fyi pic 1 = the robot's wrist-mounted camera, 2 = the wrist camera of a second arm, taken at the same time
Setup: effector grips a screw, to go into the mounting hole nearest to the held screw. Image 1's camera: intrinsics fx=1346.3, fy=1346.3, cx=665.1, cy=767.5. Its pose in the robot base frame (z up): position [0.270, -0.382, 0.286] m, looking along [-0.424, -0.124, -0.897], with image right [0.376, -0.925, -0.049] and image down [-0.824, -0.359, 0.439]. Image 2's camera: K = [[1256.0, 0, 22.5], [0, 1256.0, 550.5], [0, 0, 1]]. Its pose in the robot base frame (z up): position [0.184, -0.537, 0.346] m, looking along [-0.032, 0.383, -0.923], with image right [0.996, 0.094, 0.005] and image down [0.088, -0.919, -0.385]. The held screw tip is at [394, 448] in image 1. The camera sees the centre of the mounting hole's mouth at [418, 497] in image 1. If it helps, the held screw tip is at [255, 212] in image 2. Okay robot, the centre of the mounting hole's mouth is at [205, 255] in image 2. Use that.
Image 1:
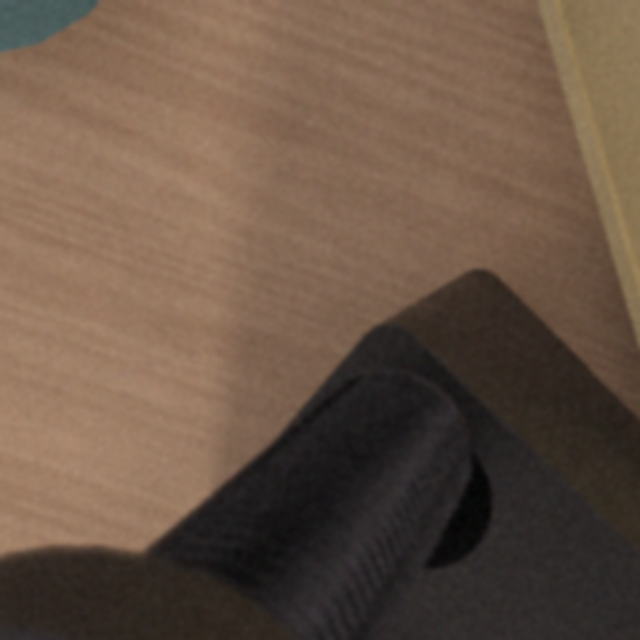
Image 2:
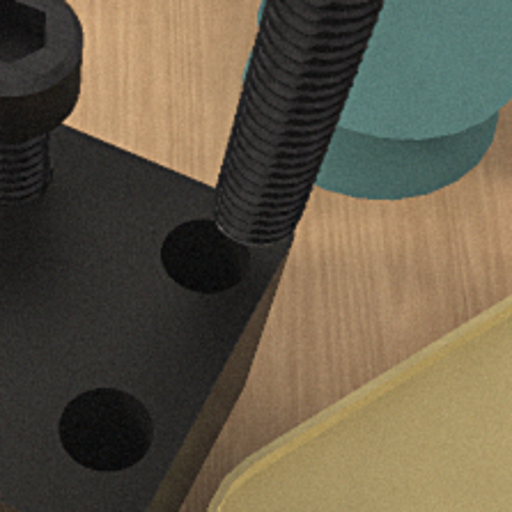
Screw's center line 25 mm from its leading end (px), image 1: [352, 500]
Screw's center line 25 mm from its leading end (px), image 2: [279, 138]
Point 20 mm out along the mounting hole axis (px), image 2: [218, 199]
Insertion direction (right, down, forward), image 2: [0.00, 0.38, 0.92]
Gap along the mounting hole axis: 0.013 m
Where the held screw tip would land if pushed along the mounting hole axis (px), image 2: [245, 247]
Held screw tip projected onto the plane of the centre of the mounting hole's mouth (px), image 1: [416, 426]
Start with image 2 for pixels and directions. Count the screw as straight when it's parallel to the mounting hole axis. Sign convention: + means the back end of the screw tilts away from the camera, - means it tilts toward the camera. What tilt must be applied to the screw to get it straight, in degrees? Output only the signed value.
+2
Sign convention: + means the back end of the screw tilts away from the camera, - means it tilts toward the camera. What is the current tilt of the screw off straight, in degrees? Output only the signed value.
-2
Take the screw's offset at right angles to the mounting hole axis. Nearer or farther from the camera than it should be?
farther
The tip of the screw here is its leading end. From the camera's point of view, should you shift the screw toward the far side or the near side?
The near side
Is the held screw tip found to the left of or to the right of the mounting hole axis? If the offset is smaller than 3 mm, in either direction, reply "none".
Right
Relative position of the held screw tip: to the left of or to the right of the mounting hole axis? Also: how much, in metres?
0.008 m right
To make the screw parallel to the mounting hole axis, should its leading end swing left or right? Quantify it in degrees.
2° right
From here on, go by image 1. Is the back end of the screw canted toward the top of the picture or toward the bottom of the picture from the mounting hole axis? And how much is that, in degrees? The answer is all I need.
0°
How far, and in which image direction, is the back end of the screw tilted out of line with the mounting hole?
3° to the right
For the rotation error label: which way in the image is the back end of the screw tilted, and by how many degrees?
Right, 3°
